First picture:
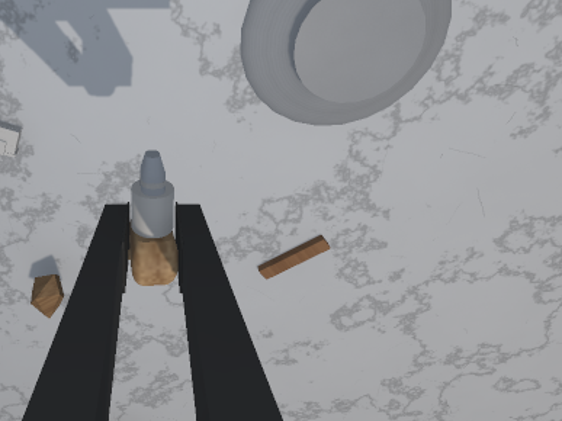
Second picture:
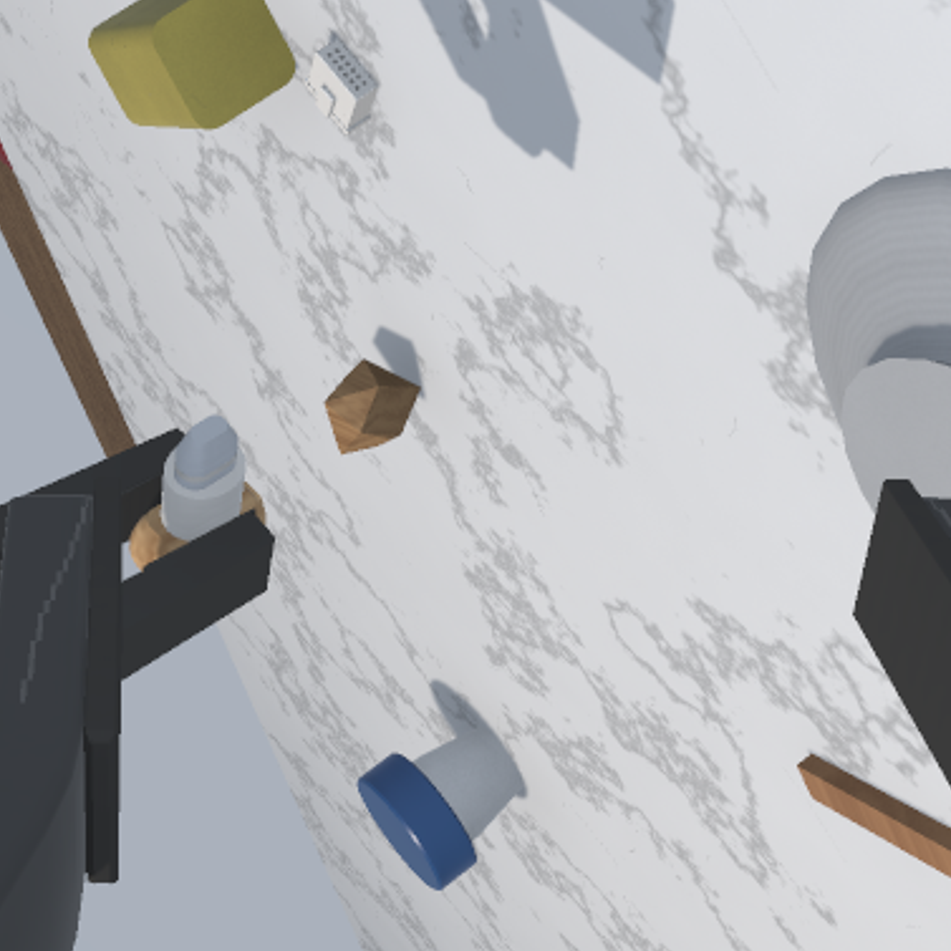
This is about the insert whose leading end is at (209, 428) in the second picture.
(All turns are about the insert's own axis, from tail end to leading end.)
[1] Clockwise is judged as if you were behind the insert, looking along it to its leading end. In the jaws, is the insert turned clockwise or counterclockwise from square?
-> Clockwise
